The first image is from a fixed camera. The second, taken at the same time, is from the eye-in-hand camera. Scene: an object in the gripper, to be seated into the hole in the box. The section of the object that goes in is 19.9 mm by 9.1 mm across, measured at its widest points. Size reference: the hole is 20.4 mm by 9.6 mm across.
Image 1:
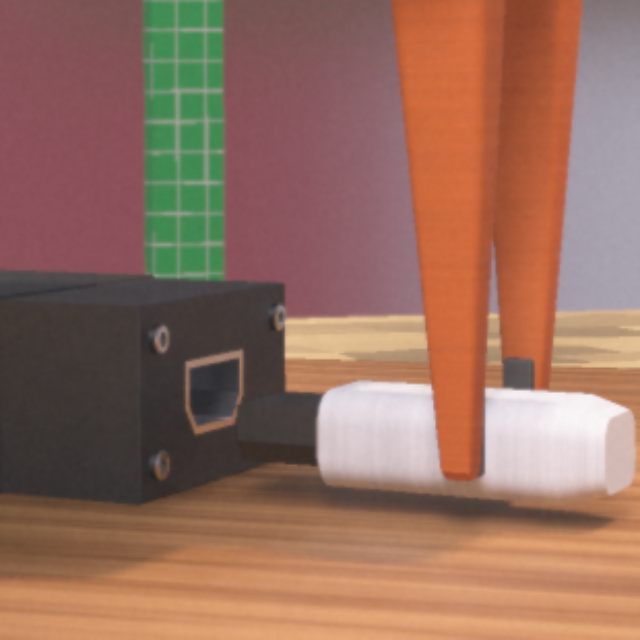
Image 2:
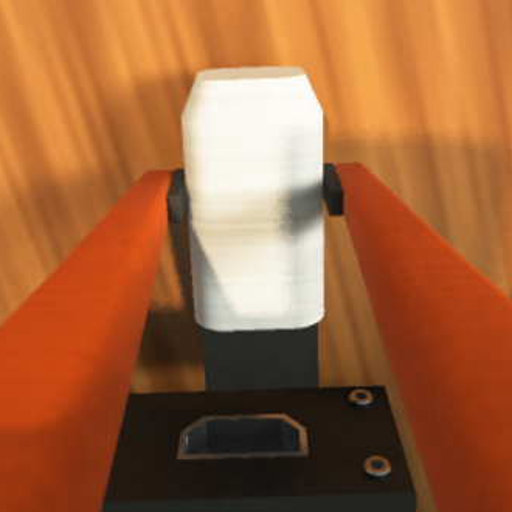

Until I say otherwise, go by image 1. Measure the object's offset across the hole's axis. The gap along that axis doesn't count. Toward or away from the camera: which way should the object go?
Away from the camera

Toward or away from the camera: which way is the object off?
Toward the camera

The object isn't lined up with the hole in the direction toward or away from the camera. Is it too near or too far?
Too near

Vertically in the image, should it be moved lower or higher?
Higher
